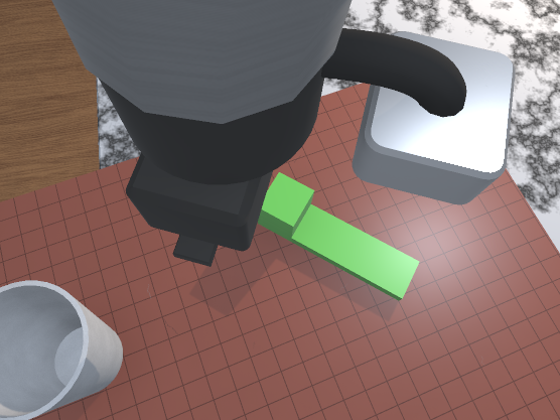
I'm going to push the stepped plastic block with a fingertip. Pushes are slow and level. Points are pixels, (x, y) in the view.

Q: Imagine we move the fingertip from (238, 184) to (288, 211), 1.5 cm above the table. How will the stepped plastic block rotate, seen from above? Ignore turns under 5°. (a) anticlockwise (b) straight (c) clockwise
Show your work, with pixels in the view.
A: In the view, it goes mostly right.
The center of mass is at (316, 227).
The push's line passes through the center of mass.
Pushing right, through the center of mass, slides it with almost no turn.
Answer: b
